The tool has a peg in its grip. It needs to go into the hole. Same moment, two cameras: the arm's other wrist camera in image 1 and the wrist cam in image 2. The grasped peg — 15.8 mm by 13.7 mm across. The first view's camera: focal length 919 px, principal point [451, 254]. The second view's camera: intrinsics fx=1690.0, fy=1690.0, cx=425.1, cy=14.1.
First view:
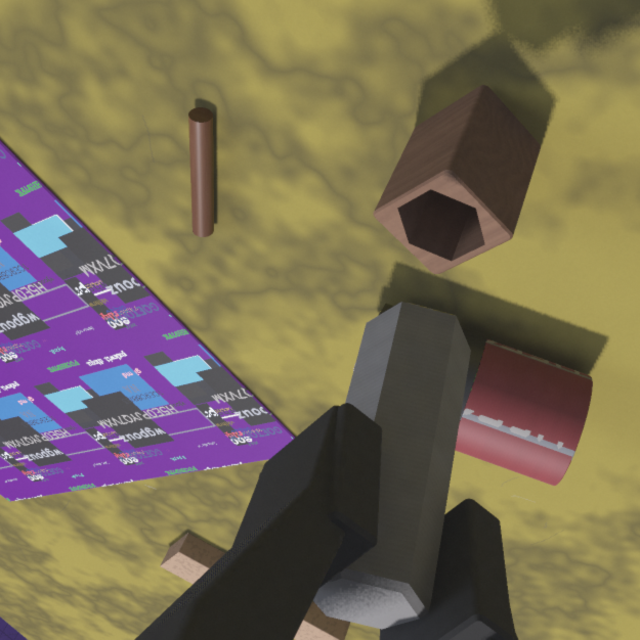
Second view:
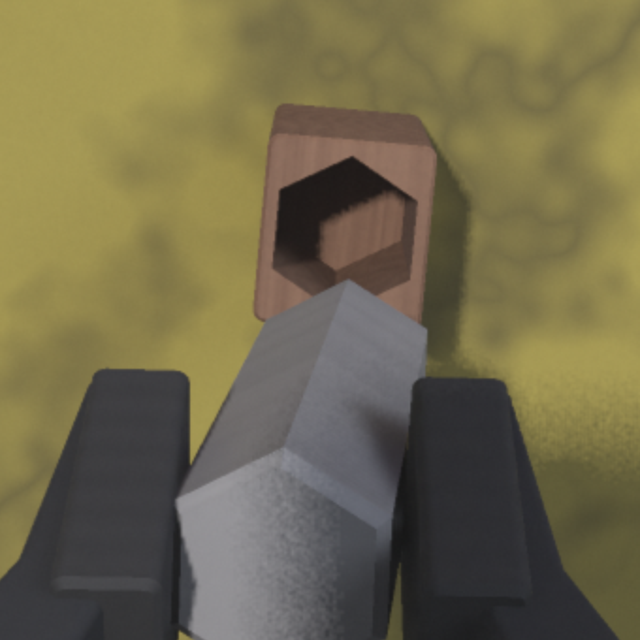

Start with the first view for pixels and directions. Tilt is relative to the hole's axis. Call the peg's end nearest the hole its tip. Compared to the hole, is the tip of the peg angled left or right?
Left.
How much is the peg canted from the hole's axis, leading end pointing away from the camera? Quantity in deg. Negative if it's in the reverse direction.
-1
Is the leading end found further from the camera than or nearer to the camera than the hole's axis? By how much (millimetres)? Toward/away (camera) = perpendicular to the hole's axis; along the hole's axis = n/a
nearer, 5.1 mm
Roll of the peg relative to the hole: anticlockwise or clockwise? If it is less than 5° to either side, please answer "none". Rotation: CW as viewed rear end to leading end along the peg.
none
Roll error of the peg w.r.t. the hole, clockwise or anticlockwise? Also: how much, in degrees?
anticlockwise, 3°
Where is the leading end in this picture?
[419, 332]
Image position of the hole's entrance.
[441, 226]
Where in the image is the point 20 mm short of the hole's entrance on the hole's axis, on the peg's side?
[407, 310]
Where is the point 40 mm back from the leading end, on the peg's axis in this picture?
[363, 599]
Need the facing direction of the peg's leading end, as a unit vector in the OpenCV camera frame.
[0.14, -0.72, 0.68]
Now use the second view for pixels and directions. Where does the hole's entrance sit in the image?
[344, 234]
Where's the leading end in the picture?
[345, 366]
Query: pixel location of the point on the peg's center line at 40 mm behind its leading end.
[278, 571]
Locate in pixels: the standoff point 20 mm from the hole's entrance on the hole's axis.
[348, 279]
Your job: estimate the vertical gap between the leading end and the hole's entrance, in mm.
27.4 mm
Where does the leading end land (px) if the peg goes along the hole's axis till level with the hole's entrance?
[341, 292]
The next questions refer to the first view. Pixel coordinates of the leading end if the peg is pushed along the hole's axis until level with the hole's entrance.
[465, 212]
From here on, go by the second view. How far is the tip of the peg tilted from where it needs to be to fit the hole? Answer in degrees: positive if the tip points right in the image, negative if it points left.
+7°
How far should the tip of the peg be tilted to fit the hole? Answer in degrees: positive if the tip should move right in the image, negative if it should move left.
-7°
